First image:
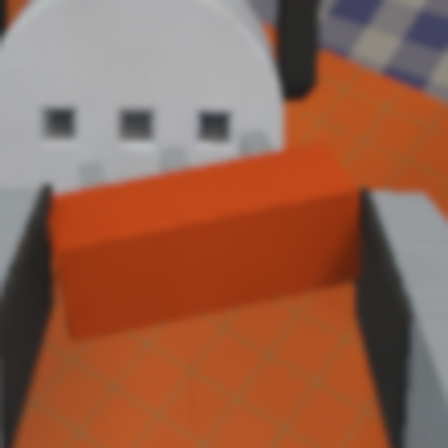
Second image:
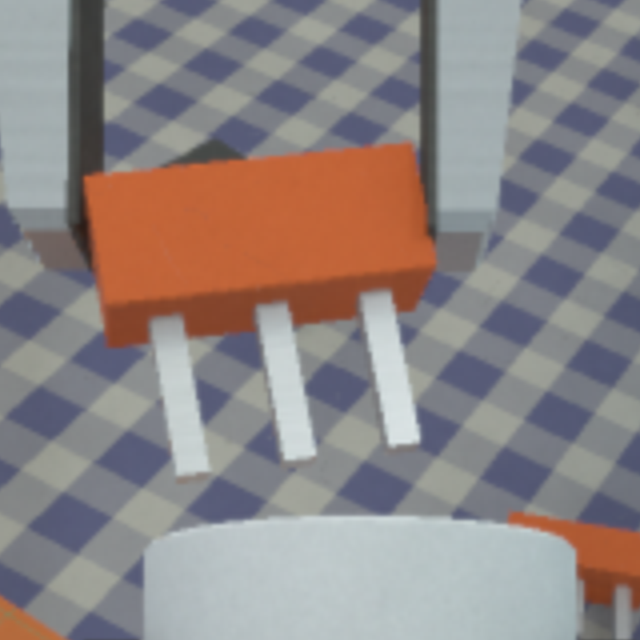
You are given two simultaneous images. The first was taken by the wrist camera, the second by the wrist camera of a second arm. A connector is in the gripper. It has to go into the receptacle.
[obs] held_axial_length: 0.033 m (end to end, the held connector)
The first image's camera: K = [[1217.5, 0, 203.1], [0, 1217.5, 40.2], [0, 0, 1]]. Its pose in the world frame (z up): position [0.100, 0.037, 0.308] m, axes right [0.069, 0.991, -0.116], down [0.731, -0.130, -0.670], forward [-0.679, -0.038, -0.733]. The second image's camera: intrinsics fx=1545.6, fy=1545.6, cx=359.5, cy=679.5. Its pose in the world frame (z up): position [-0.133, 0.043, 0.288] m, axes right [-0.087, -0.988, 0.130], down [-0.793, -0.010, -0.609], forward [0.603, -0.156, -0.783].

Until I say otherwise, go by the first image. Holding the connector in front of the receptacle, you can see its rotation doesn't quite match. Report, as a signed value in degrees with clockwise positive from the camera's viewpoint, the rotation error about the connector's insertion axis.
-9 degrees
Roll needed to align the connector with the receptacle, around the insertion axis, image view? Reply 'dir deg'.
cw 9
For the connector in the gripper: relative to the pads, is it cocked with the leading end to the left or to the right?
left
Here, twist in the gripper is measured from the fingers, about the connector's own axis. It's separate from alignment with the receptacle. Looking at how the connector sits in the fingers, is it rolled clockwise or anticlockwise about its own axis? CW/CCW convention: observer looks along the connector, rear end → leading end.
anticlockwise
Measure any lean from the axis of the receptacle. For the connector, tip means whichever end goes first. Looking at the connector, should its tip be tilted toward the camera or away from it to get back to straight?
away
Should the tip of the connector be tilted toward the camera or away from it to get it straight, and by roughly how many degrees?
Away from the camera, 2°
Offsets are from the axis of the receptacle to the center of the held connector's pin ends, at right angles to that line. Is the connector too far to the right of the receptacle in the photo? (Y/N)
Y
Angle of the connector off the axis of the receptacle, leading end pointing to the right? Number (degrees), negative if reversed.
-11
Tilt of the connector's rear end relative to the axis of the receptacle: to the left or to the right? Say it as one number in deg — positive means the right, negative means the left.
+11
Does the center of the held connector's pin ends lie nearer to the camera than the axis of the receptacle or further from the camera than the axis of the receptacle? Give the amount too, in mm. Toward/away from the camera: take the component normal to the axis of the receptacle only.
further, 1 mm
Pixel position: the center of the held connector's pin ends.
[172, 158]
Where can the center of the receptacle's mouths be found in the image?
[136, 128]
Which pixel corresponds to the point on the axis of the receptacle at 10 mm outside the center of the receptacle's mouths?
[132, 148]
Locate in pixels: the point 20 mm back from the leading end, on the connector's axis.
[195, 217]
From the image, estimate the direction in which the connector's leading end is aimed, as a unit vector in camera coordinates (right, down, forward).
[-0.18, -0.30, 0.94]
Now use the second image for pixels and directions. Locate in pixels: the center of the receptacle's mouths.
[350, 551]
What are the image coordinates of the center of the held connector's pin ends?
[298, 463]
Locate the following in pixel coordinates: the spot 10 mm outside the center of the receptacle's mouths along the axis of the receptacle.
[350, 461]
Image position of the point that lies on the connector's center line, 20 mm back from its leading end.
[267, 295]
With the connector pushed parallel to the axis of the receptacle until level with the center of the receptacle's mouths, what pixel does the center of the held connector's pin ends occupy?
[298, 552]
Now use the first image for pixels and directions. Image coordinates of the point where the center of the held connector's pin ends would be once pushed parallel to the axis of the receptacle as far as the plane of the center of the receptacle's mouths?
[174, 136]
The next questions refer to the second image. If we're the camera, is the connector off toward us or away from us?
away from us
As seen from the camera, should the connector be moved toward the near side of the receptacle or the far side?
near
